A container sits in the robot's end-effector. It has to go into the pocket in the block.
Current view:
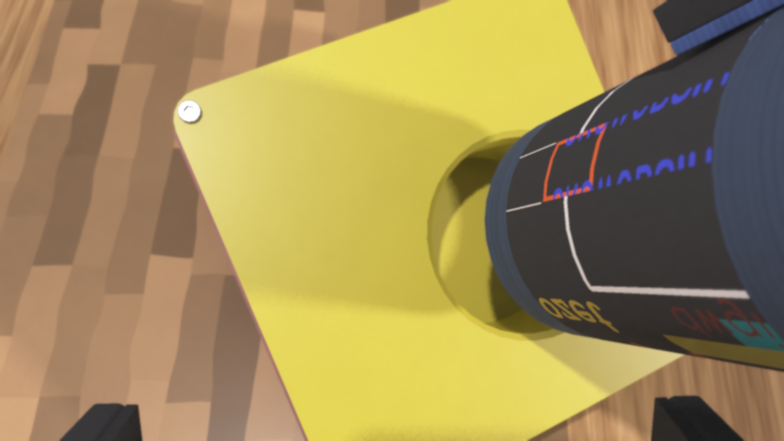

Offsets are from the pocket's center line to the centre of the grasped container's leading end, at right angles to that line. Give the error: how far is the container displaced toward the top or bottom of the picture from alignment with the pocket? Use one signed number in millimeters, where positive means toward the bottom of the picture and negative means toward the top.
-0.8 mm
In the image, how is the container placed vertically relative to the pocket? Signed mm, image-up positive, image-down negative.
+0.8 mm
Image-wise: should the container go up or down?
Down
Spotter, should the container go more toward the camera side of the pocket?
Yes
